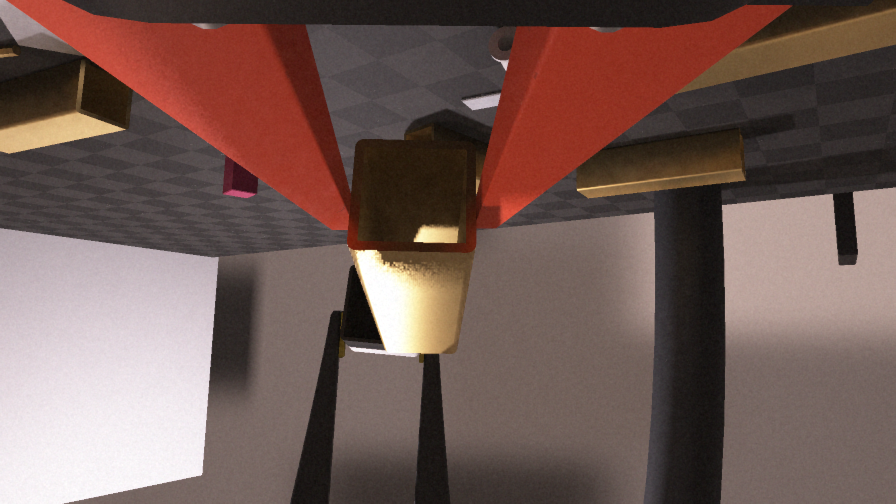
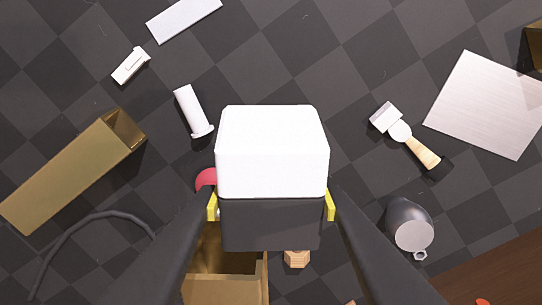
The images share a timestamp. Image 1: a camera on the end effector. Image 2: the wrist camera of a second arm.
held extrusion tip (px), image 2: (224, 245)
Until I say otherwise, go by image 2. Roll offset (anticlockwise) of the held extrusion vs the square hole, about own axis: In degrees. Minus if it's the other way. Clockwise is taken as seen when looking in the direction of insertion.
4
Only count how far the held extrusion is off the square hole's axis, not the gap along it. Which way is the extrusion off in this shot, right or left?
It's off to the left.
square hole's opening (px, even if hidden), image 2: (270, 218)
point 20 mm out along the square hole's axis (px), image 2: (269, 256)
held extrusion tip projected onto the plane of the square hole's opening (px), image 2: (222, 228)
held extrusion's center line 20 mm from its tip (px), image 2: (228, 278)
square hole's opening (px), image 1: (383, 305)
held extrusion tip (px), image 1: (421, 317)
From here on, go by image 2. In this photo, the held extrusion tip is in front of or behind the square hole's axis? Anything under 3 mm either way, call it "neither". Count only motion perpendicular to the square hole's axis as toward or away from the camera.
in front
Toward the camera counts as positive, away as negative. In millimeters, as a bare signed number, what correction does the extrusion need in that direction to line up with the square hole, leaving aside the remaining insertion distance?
-4.6
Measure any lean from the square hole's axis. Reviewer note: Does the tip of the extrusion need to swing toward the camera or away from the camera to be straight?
The tip needs to swing 5° away from the camera.
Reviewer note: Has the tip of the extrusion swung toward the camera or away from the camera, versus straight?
The tip has swung 5° toward the camera.
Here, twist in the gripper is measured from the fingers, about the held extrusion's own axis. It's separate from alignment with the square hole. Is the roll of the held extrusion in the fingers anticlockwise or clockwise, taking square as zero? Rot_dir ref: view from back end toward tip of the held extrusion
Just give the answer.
clockwise
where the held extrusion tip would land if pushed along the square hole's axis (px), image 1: (421, 321)
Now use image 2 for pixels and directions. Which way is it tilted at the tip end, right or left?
left
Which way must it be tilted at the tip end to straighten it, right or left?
right
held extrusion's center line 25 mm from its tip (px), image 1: (420, 300)
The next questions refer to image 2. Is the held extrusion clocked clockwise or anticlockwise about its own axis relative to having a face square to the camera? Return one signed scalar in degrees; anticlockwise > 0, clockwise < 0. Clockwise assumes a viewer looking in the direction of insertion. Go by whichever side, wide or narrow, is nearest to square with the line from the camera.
14
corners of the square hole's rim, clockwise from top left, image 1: (353, 267), (422, 274), (414, 343), (343, 336)
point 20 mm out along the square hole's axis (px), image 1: (380, 295)
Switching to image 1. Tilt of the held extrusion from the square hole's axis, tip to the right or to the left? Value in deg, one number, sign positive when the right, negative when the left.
1
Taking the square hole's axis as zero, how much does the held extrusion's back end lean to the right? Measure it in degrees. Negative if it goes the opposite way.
-1
